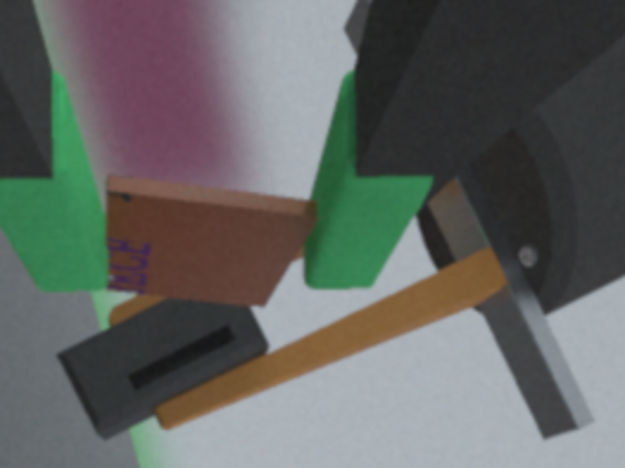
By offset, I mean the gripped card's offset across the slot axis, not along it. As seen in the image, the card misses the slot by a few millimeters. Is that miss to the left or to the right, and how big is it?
To the right, 2 mm
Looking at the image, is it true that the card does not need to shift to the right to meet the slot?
Yes
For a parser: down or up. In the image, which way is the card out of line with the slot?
down
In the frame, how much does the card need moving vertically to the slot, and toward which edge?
4 mm, toward the top edge
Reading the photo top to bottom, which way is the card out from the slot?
Toward the bottom
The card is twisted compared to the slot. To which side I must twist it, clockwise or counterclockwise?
Counterclockwise
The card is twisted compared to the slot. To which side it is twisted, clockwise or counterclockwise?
Clockwise
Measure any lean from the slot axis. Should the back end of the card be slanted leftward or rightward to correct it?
It should be slanted leftward.
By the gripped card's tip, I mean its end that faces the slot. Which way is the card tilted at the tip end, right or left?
Left
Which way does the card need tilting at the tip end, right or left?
Right
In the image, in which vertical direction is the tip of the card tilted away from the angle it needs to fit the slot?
Down
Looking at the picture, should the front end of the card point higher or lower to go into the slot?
higher
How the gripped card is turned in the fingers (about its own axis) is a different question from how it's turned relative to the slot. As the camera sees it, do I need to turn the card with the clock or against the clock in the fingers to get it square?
against
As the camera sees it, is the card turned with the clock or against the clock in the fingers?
with
